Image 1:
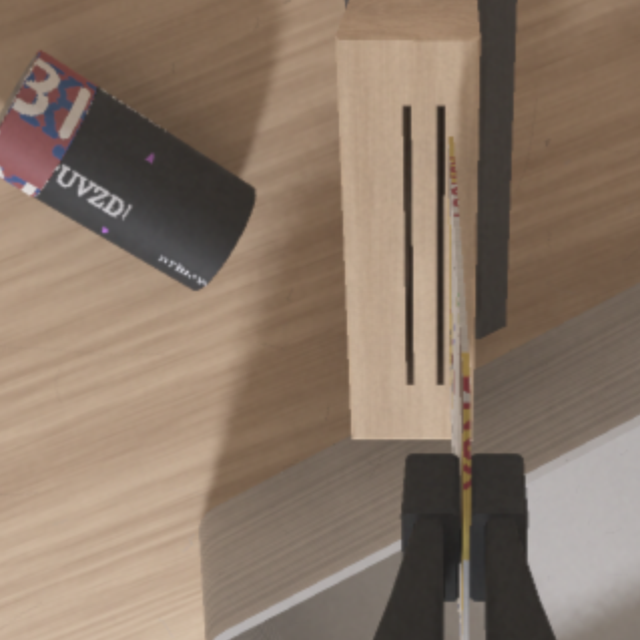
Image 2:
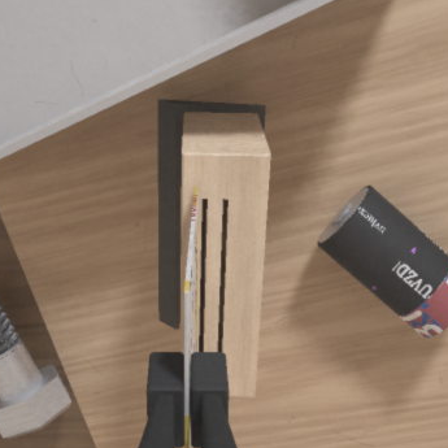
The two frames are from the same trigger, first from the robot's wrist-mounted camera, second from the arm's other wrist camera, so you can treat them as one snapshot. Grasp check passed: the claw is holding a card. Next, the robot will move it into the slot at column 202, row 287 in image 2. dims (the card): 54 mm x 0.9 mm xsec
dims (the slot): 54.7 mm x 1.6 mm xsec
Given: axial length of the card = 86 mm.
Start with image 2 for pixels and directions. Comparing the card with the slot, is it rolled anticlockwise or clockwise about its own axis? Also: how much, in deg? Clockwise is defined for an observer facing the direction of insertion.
anticlockwise, 1°
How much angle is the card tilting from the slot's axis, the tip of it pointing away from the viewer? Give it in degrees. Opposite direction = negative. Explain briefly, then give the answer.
If it were straight, the card would be seen about 22° from end-on
It's seen about 19° from end-on
Its rear end leans 22 - 19 = 3° toward the viewer, so its tip points away from the viewer
So: 3
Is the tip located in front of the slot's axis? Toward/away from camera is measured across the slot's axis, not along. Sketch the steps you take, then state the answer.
Image 2: tip at (195, 276), slot at (202, 287)
Image 1: tip at (451, 277), slot at (440, 253)
Let g be the gap along the axis, d the offset away from image 2's camera, and s the offset to the right in image 2
s ≈ -2.0 mm
In image 2 it looks -3.2 mm out along the axis: 0.39 g + 0.92 d + 0.01 s = -3.2
In image 1 it looks 4.3 mm out along the axis: 0.35 g - 0.93 d + 0.05 s = 4.3
Solving: g = 1.6 mm, d = -4.1 mm
So: yes
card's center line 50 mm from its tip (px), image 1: (458, 415)
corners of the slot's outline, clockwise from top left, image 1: (436, 109), (445, 109), (443, 381), (435, 381)
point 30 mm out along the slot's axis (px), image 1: (438, 318)
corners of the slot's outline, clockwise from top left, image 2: (202, 201), (207, 201), (203, 364), (198, 364)
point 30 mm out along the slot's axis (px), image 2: (203, 331)
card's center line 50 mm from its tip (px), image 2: (191, 345)
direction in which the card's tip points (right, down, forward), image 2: [0.03, -0.45, 0.89]
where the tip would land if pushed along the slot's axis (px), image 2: (195, 274)
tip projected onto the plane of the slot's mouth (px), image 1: (451, 274)
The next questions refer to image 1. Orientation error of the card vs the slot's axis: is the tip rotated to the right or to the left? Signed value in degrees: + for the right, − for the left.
-1
